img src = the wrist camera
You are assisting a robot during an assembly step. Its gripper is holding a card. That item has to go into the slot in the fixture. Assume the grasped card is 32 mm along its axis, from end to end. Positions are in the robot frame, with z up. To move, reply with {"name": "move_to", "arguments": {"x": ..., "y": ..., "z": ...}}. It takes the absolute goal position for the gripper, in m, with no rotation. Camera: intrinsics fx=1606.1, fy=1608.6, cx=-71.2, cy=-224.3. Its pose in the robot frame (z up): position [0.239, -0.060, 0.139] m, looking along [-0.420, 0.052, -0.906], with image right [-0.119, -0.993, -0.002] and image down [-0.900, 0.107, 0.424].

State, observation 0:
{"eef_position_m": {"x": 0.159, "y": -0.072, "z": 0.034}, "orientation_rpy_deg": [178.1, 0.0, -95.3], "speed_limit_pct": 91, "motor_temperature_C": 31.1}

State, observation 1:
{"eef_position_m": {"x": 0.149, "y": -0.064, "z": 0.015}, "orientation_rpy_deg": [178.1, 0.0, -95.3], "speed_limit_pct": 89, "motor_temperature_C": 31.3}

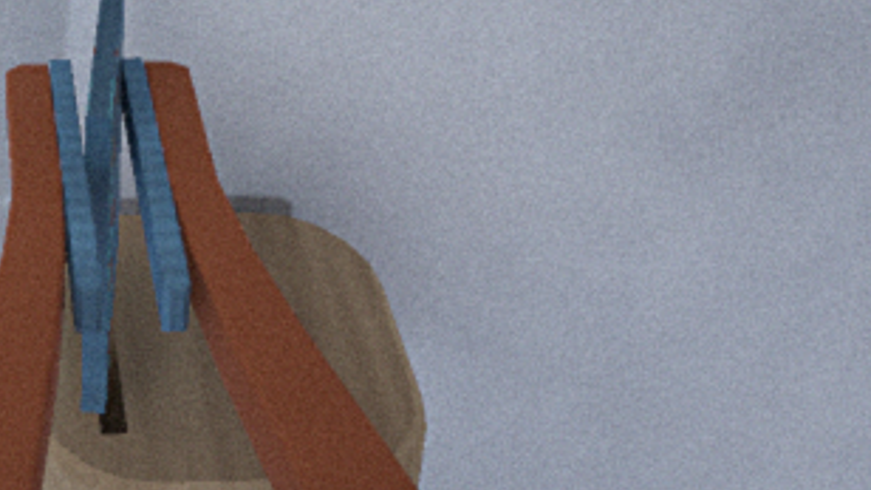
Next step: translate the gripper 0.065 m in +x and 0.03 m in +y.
{"name": "move_to", "arguments": {"x": 0.214, "y": -0.034, "z": 0.015}}
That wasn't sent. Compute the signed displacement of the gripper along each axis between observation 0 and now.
{"x": -0.010, "y": 0.008, "z": -0.019}
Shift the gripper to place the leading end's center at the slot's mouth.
{"name": "move_to", "arguments": {"x": 0.147, "y": -0.064, "z": 0.015}}
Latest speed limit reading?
89%
